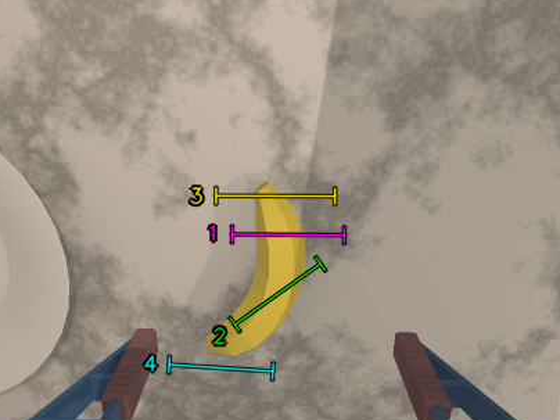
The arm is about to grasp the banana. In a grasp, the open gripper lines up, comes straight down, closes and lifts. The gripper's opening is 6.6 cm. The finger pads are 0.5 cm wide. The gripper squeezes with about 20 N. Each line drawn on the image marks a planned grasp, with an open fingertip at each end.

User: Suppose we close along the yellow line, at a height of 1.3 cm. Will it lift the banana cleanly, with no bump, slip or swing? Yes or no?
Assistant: No
